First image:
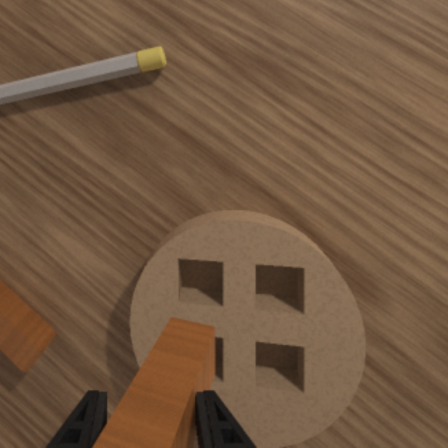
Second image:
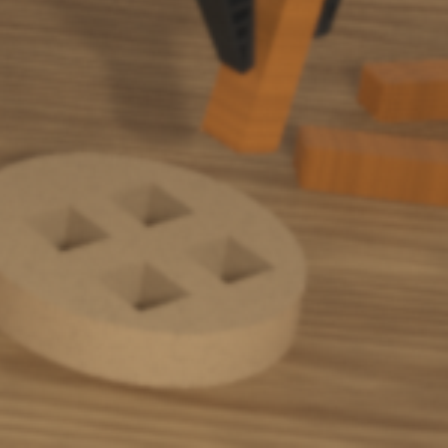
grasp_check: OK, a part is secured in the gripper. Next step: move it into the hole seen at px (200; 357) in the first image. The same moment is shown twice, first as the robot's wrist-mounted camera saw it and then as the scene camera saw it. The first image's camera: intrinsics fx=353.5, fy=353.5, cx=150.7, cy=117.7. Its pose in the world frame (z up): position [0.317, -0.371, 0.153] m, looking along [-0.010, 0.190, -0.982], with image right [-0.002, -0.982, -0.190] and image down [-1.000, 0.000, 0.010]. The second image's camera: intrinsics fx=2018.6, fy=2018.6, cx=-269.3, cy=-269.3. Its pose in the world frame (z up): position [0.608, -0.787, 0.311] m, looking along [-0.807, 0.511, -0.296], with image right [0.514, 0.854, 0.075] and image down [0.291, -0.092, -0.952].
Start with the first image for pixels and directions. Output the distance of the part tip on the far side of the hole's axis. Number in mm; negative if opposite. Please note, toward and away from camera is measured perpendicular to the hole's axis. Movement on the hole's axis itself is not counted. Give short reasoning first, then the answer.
The first image: tip at [193, 342], hole at [200, 357]
The second image: tip at [237, 142], hole at [149, 204]
Let g be the gap along the axis, d the offset away from the first image's camera, and s the offset to the right in the first image
s ≈ -3.4 mm
In the first image it looks -3.9 mm out along the axis: 0.57 g + 0.82 d + 0.01 s = -3.9
In the second image it looks 22.7 mm out along the axis: 0.88 g + 0.36 d - 0.32 s = 22.7
Solving: g = 37.0 mm, d = -30.4 mm
Answer: -30.4
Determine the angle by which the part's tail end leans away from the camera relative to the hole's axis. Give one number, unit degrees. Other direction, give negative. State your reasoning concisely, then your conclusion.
Tip at [193, 342]
30 mm back along its center line: [164, 408]
If it were straight, that would be at [185, 412]
The difference has a component of 3.0 px away from the camera
At about 3.58 px/mm, that's 3.0 / 3.58 = 0.8 mm
Its tail end leans asin(0.8 / 30) = 2° that way, so its tip points toward the camera
Answer: 2
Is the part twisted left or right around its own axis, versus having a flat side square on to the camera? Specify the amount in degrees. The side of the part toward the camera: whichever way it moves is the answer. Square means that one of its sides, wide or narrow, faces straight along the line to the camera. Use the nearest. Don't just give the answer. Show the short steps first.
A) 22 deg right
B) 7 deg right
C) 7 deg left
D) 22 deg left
Across its tip, its midline runs from [174, 337] to [213, 347]
Square to the camera, that would run from [175, 330] to [211, 354]
So it's rolled about 22° left
Answer: D
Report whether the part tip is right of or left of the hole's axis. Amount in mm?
left, 3.4 mm
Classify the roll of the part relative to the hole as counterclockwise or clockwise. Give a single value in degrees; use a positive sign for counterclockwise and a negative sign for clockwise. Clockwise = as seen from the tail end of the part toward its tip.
0
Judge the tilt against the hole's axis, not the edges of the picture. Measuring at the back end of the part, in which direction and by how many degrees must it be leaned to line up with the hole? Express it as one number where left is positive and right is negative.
-11°
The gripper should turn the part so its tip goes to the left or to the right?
So the tip goes to the left.
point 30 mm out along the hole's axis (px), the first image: [196, 411]
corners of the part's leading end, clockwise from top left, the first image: [174, 318], [213, 327], [213, 367], [174, 357]
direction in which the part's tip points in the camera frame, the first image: [0.38, -0.02, 0.93]
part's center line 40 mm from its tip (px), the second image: [275, 17]
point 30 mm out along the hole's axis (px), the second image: [162, 118]
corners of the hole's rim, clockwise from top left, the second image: [103, 195], [151, 182], [196, 212], [147, 226]
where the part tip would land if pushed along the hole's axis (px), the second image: [219, 251]
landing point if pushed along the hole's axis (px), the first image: [199, 291]
